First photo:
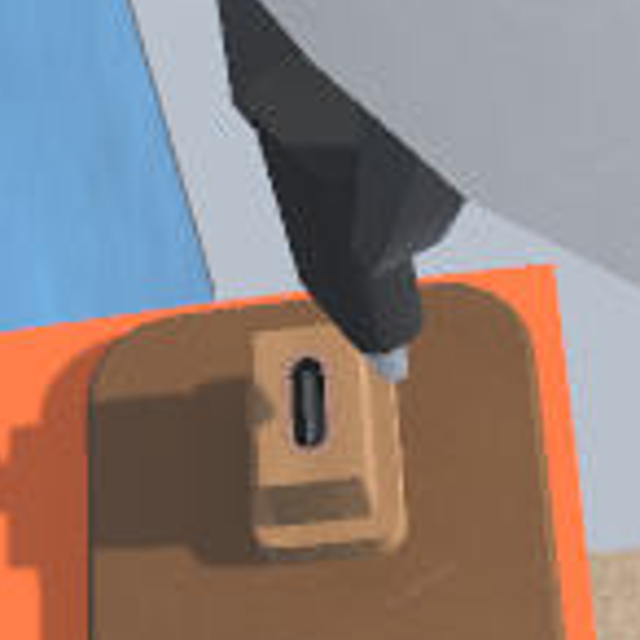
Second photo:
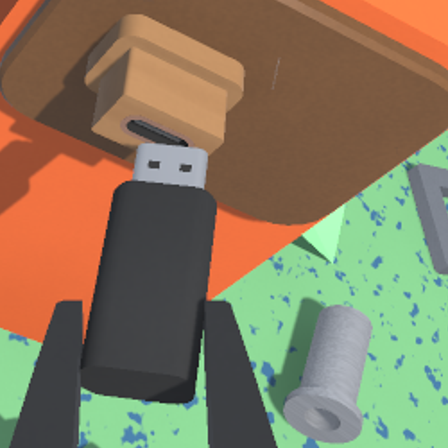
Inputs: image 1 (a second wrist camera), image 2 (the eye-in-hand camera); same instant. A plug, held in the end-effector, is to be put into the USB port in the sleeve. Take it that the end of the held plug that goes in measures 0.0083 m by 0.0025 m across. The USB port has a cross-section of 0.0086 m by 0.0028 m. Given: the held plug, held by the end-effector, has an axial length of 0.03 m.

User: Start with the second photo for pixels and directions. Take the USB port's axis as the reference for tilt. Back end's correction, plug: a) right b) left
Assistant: a

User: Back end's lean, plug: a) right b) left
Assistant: b

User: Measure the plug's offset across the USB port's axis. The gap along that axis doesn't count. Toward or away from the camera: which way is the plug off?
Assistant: Toward the camera

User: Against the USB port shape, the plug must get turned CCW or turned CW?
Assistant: CW

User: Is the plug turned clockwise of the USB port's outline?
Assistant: No.

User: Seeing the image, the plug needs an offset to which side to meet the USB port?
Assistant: The left

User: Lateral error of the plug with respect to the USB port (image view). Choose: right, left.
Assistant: Right
